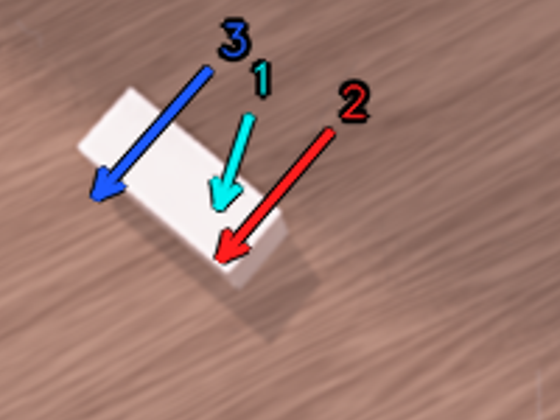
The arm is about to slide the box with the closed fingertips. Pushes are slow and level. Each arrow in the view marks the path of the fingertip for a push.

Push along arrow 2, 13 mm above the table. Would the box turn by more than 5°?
Yes
